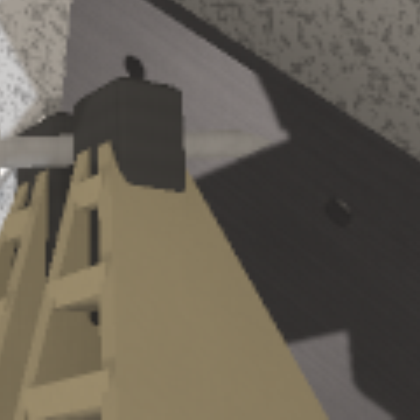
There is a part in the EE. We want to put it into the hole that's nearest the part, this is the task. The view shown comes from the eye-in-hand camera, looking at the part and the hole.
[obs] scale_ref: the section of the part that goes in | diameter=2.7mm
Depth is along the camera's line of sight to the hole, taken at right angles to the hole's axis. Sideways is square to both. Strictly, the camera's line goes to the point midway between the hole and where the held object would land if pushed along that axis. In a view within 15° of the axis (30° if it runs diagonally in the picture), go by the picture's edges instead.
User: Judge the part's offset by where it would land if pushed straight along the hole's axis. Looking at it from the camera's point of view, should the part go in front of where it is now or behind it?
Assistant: behind

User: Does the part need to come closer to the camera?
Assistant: No.

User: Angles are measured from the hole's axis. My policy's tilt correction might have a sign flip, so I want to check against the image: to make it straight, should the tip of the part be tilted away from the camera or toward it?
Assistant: The tip should be tilted toward the camera.

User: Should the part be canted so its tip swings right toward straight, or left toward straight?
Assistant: Left
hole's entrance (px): [338, 212]
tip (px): [270, 142]
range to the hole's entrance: 14.1 cm
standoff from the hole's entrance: 1 mm
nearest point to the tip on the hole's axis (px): [331, 220]
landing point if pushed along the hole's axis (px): [277, 135]
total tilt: 33°
